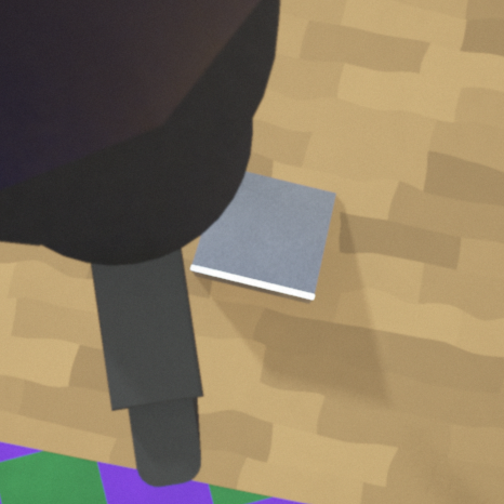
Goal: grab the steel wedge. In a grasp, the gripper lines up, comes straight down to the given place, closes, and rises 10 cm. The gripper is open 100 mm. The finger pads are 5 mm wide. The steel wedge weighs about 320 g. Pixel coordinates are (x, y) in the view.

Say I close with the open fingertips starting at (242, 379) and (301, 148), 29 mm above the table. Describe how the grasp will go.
The fingers miss it, and close on air.
